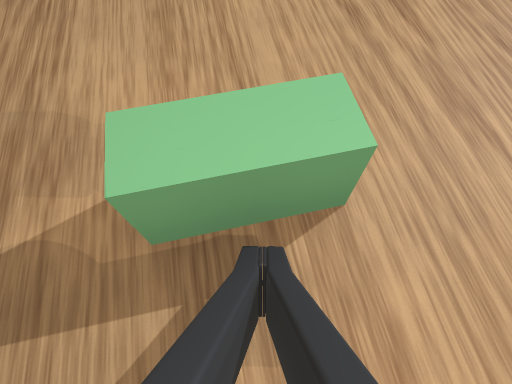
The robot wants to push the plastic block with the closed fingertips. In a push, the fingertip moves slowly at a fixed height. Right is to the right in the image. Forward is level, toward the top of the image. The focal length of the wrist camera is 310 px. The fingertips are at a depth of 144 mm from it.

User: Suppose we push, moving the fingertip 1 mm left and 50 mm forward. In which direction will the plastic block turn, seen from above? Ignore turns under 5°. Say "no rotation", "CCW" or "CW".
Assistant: CCW

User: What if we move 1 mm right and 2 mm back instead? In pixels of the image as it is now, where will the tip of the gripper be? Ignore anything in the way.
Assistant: [264, 275]

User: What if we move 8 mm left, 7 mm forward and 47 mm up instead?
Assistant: [239, 217]

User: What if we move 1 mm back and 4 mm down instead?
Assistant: [262, 275]
